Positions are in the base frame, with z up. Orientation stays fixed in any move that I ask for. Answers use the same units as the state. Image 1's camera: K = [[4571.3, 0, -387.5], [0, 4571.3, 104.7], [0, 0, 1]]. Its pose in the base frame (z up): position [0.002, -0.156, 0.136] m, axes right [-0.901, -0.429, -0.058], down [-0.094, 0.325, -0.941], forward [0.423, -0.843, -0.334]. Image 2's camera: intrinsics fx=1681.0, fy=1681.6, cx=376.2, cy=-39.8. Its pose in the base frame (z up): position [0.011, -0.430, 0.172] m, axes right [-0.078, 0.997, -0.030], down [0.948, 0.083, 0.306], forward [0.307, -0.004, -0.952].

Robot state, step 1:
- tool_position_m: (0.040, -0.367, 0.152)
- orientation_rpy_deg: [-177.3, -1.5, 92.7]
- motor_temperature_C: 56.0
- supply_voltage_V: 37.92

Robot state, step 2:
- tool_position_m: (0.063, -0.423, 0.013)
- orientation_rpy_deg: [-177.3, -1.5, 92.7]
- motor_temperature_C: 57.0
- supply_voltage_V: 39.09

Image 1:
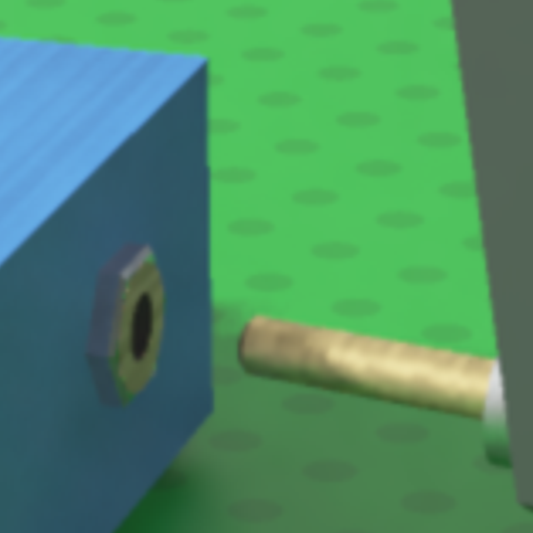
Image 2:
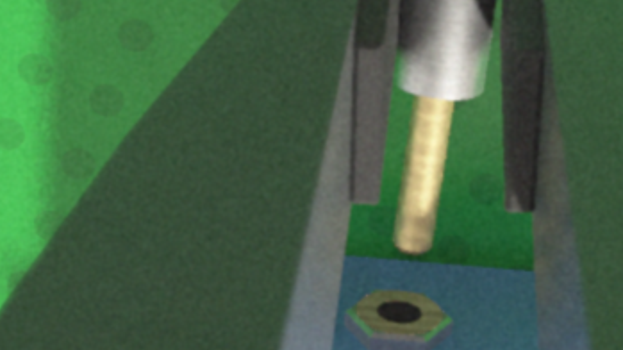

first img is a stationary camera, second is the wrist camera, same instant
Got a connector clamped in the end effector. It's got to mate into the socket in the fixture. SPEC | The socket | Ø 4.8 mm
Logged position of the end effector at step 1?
(0.040, -0.367, 0.152)

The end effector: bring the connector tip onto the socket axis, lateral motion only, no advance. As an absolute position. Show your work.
Now at (0.063, -0.423, 0.013)
Move by (0.000, -0.001, 0.000)
x: 0.063 + 0.000 = 0.063
y: -0.423 - 0.001 = -0.424
z: 0.013 + 0.000 = 0.013
So: (0.063, -0.424, 0.013)
